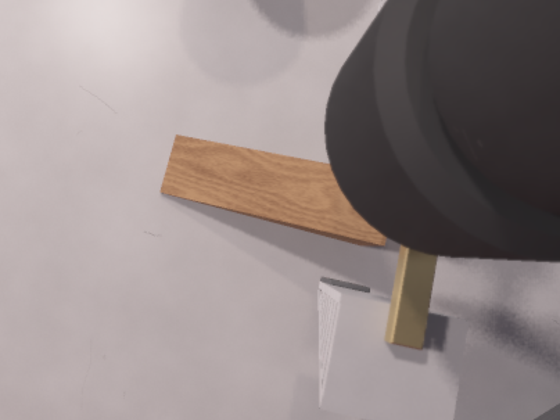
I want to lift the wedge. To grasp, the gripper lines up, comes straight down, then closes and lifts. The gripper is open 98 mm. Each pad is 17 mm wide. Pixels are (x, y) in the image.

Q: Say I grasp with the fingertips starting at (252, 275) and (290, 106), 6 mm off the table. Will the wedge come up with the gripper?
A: Yes.
